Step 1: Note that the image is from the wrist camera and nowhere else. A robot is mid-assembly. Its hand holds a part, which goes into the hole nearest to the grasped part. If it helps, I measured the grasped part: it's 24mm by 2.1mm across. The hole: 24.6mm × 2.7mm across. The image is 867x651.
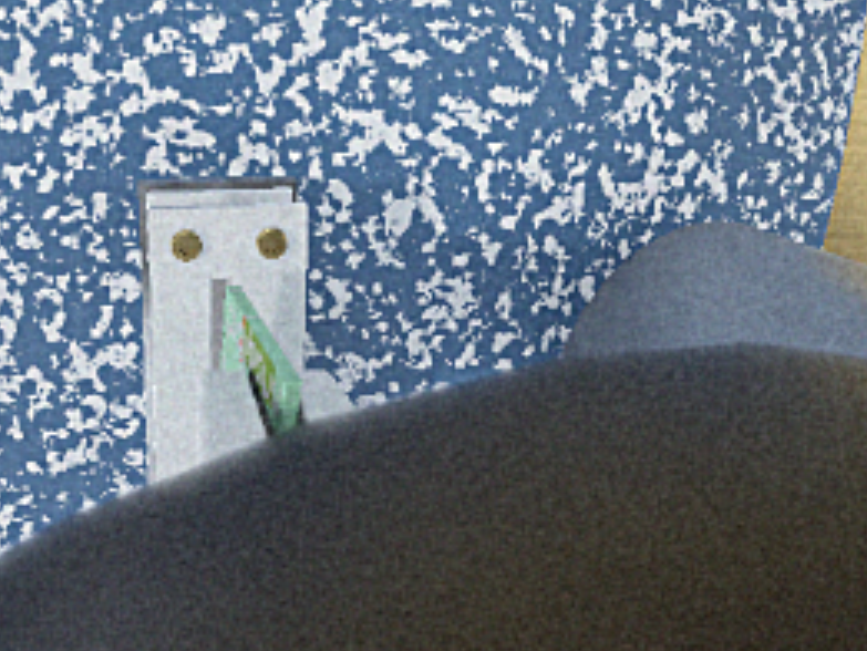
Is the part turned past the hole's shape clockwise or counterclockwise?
clockwise

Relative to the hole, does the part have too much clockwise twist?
Yes.

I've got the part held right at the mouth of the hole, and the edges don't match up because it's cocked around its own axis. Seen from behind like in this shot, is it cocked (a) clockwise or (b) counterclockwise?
a

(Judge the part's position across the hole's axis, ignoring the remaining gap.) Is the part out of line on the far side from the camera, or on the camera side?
On the camera side, 1 mm.

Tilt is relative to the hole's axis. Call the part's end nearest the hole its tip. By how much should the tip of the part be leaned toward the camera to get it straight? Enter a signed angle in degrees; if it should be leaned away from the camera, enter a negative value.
-6°

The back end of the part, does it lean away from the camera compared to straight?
Yes
